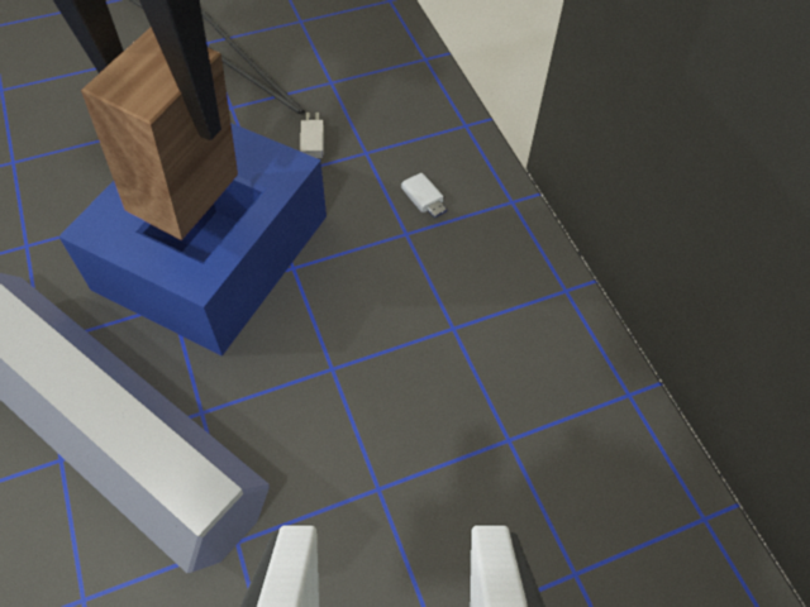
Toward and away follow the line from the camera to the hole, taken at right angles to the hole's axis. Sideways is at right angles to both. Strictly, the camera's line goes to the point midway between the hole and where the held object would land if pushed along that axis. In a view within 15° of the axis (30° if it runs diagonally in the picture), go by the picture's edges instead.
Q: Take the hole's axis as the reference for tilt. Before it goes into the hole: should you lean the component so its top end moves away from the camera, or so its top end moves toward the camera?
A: away
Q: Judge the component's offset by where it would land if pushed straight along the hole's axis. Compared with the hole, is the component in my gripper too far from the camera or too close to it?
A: It's too close to the camera.
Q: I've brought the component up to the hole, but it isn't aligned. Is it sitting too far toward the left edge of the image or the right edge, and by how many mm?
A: The left edge, 5.4 mm
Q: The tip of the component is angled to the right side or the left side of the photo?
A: It is angled to the left side.
